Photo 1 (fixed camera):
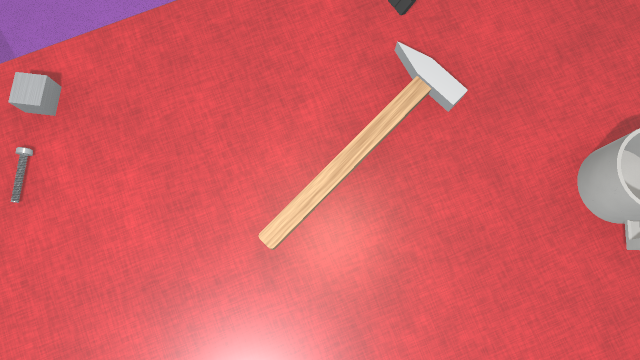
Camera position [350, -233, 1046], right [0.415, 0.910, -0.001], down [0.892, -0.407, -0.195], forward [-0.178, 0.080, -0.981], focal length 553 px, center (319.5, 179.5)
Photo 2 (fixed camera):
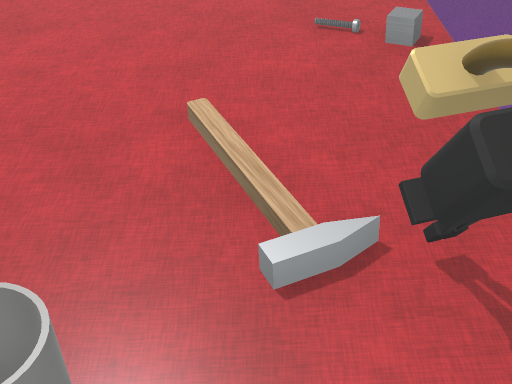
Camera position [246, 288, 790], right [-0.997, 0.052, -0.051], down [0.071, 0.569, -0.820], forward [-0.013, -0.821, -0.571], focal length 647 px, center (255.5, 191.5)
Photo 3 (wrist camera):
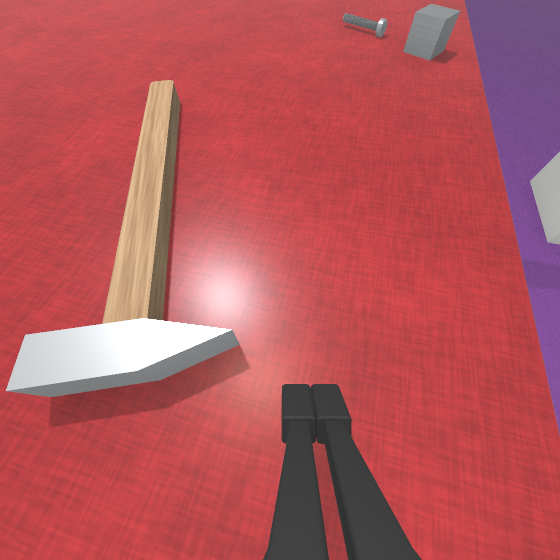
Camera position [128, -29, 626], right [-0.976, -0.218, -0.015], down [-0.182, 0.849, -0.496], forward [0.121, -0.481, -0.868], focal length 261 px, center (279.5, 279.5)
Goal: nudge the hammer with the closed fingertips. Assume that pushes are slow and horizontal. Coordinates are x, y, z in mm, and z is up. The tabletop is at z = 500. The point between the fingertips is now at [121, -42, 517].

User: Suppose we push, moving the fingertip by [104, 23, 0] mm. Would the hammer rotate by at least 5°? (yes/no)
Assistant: no

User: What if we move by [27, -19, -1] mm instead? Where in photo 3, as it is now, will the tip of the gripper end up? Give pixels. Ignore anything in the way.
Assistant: [255, 335]
